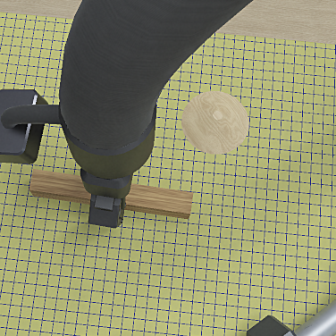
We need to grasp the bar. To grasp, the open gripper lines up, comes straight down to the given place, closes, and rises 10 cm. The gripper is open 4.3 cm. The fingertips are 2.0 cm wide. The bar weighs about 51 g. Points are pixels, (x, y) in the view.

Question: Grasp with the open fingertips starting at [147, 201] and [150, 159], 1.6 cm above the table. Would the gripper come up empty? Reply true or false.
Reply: true
